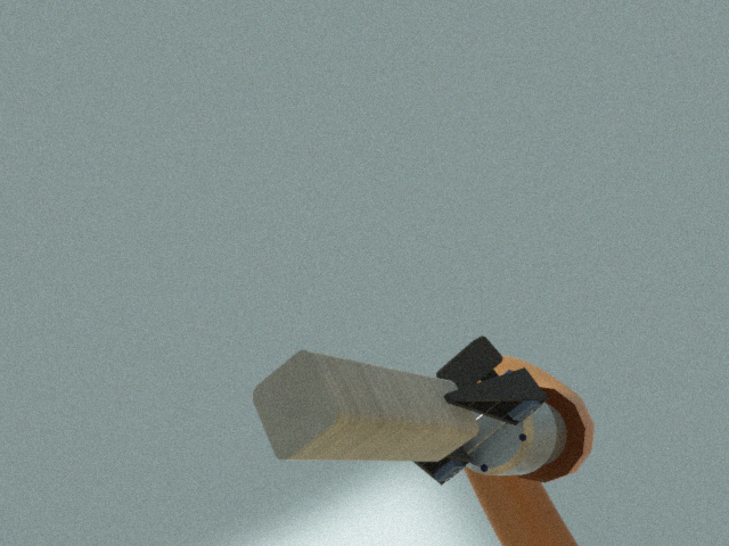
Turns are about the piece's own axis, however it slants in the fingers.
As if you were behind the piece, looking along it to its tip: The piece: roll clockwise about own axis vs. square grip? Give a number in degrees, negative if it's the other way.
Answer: -4.4

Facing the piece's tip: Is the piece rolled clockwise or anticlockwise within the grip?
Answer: clockwise

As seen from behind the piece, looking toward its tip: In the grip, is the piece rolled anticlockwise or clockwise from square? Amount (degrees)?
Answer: anticlockwise, 4.4 degrees

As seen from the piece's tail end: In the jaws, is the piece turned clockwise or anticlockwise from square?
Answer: anticlockwise
